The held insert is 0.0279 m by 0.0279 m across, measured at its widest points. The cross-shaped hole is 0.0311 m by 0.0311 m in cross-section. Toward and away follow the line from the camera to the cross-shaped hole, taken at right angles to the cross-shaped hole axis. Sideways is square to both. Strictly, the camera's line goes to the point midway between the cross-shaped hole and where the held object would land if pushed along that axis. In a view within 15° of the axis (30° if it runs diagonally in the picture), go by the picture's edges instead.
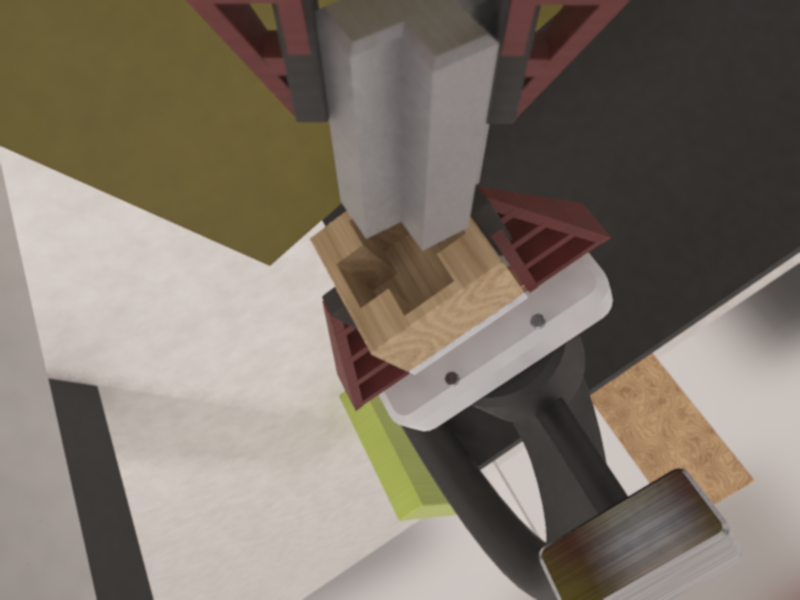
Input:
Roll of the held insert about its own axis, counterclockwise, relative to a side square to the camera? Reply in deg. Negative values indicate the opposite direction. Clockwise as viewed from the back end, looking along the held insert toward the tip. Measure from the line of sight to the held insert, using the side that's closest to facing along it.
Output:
+32
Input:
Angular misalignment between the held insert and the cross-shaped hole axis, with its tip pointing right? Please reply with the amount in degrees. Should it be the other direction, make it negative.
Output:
-24
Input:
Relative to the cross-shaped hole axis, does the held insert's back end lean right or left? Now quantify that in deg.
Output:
Right, 24°
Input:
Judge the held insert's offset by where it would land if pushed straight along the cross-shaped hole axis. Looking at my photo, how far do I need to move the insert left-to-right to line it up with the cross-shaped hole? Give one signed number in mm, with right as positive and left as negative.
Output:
-10.5 mm
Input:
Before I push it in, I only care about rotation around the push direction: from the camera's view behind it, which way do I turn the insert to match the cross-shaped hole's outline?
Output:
Clockwise
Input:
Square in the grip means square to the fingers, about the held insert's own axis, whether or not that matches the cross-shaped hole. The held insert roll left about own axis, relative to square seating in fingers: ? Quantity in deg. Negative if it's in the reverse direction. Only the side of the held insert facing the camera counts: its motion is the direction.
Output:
-31
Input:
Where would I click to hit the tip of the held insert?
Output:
[410, 195]
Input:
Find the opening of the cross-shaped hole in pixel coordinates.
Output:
[398, 249]
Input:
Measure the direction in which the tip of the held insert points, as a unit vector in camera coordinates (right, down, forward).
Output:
[0.00, 0.46, 0.89]
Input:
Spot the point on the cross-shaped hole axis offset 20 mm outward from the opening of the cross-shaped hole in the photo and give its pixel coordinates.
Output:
[363, 217]
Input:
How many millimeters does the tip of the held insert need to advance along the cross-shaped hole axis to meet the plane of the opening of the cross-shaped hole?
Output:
17.4 mm
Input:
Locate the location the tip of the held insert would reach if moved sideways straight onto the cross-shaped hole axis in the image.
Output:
[368, 222]
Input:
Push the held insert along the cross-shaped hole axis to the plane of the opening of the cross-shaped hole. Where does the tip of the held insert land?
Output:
[436, 225]
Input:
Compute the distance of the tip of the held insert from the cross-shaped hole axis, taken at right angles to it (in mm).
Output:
10.8 mm
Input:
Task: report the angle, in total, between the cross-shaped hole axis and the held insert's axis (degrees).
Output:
24°
